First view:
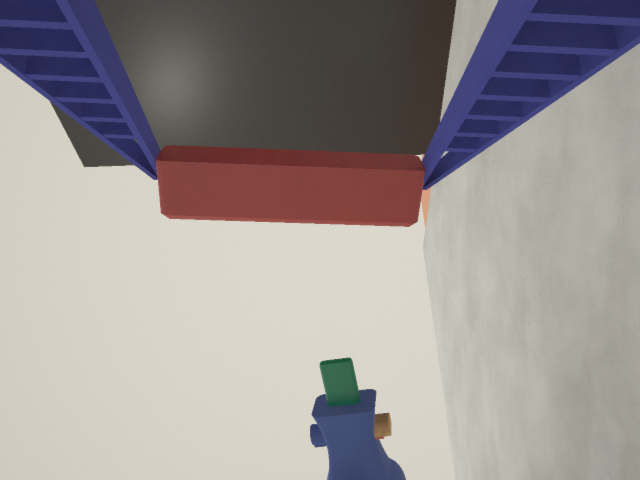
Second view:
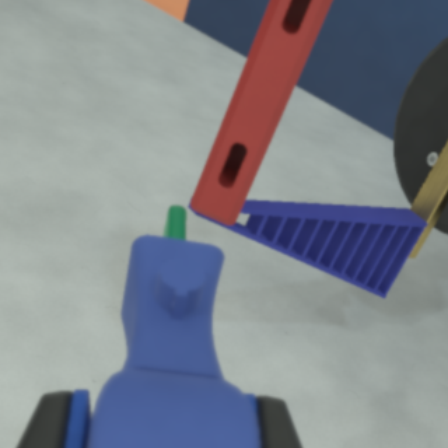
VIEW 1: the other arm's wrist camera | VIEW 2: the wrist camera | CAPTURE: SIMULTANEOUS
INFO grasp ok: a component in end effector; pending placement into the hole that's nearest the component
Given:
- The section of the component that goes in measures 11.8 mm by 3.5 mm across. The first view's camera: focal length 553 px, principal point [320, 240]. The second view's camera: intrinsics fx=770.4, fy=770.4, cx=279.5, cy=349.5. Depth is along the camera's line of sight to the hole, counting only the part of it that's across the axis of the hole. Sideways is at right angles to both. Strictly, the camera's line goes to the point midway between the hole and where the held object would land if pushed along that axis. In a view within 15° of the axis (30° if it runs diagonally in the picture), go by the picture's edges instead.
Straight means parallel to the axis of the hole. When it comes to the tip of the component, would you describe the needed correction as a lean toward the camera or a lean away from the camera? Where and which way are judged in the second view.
Away
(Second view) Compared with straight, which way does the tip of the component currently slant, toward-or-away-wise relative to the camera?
Toward the camera
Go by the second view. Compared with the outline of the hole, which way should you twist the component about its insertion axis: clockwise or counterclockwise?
Twist it clockwise.
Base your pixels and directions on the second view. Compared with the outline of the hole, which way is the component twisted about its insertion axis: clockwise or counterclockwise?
It's twisted counterclockwise.
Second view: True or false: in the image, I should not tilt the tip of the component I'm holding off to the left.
True
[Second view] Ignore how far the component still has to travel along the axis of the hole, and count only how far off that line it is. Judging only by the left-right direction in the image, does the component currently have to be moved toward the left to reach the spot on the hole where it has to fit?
No
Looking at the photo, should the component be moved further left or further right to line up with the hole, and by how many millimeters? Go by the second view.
Further right, 5.2 mm
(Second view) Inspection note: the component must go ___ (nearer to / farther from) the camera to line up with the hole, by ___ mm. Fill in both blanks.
Farther from, 2.5 mm
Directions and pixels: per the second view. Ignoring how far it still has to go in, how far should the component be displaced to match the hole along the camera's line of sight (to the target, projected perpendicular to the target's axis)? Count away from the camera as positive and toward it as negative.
+2.5 mm
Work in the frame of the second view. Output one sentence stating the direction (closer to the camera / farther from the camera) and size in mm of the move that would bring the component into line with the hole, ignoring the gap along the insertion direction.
Move it 2.5 mm farther from the camera.
